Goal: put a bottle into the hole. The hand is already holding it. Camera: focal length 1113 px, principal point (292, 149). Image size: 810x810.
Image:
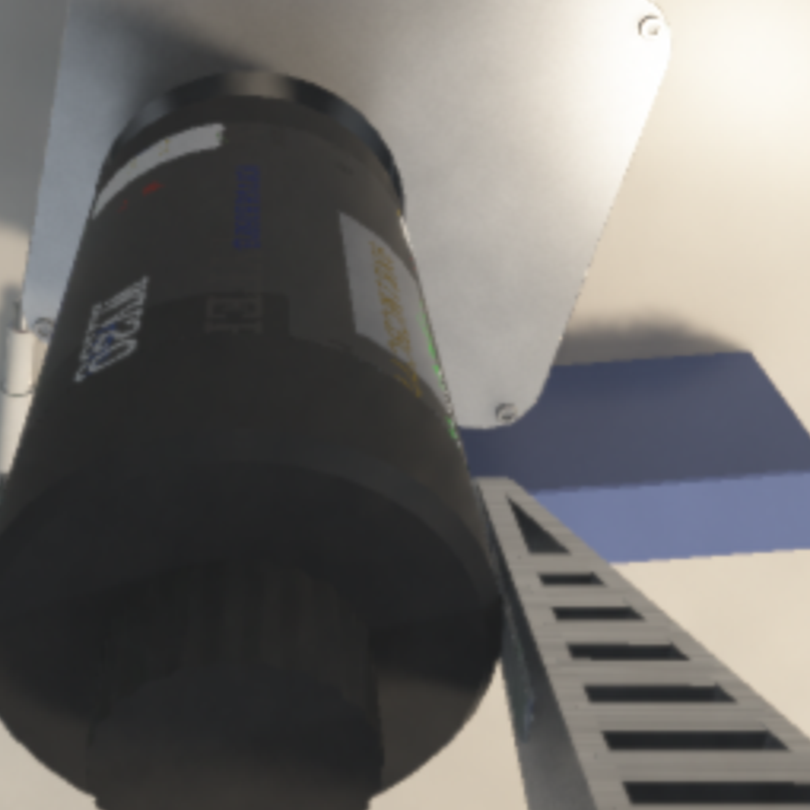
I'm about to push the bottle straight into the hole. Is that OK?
Not yet. Shift the bottle 0.6 mm to the right. Then guide it straight in.
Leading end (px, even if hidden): (246, 236)
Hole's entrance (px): (250, 218)
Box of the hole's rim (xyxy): [93, 71, 404, 349]
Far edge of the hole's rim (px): (247, 349)
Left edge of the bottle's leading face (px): (101, 234)
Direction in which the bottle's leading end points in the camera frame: [-0.03, -0.40, 0.91]
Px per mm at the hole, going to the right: 5.6
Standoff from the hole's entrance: 6.6 mm
